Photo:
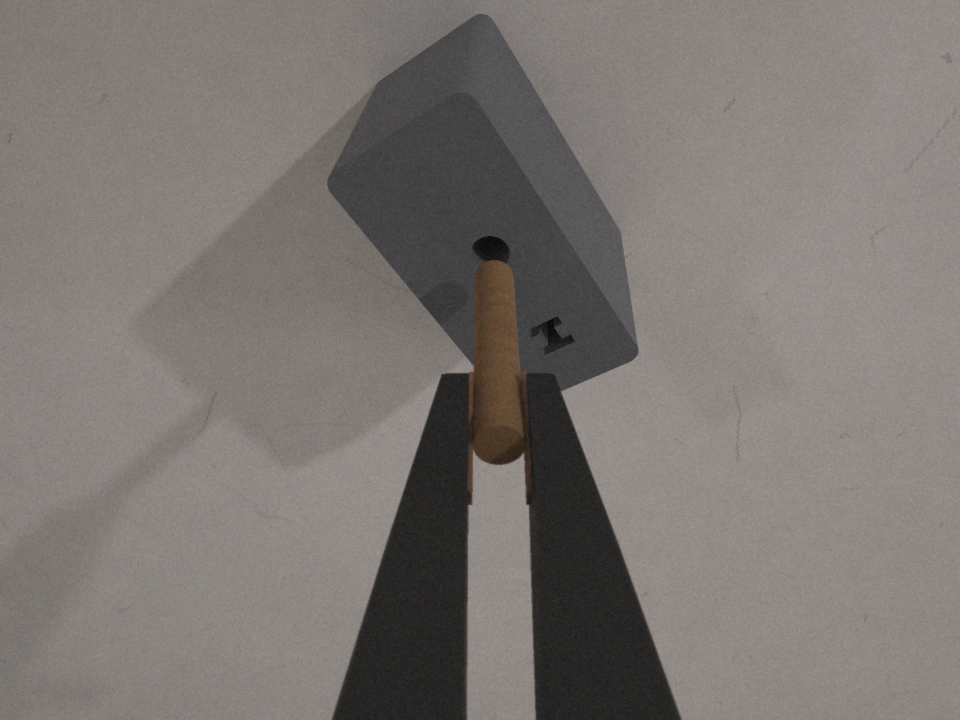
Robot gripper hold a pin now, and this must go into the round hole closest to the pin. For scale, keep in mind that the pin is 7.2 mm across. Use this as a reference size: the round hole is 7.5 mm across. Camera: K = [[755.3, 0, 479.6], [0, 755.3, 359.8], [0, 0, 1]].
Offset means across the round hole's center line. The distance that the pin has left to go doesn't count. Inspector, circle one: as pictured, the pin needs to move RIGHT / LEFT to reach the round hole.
Left
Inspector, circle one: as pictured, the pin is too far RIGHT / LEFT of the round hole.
Right
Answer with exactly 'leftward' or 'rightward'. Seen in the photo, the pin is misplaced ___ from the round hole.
rightward
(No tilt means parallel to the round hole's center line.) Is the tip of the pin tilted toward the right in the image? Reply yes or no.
no
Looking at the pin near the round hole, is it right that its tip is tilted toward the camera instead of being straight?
No
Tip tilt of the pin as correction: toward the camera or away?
As correction, the tip should be tilted 4° toward the camera.
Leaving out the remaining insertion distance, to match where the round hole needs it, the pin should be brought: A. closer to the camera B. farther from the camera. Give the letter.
A
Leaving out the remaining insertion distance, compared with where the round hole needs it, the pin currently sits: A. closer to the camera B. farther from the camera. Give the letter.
B
